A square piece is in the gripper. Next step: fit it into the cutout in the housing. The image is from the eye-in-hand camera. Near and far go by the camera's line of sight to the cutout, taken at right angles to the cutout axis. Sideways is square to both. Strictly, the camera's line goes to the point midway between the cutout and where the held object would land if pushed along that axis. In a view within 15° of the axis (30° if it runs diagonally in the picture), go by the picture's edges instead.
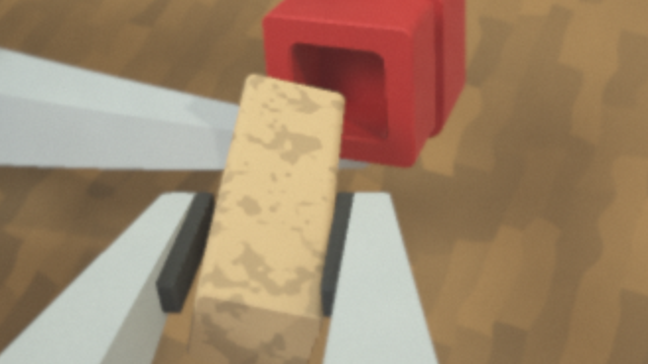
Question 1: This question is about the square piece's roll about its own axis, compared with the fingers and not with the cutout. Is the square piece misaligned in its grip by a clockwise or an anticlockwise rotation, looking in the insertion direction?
Clockwise
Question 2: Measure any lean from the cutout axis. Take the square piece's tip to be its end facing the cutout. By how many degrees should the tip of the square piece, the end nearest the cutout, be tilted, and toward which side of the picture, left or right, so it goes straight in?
20° to the right
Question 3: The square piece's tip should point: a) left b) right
b
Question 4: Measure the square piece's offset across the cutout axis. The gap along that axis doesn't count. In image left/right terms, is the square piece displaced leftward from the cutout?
Yes
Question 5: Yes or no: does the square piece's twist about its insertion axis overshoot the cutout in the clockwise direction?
Yes
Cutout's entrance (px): [337, 93]
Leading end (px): [288, 119]
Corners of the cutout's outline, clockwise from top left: [289, 43], [383, 54], [386, 142], [296, 129]
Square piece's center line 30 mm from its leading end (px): [261, 277]
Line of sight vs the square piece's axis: 42°
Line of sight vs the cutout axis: 35°
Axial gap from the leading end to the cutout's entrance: 11 mm
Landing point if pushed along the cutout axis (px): [314, 88]
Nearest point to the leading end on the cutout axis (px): [312, 125]
